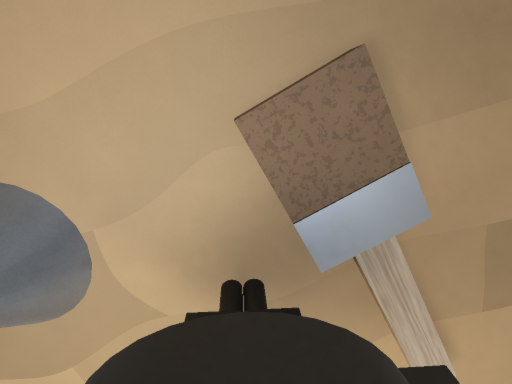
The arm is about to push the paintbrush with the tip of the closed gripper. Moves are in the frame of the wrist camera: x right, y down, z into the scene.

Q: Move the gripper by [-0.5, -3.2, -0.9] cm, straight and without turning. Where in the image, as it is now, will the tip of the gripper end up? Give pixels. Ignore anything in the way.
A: [229, 219]

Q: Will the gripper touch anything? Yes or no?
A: No

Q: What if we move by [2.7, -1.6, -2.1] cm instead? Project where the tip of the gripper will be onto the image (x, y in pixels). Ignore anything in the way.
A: [314, 267]
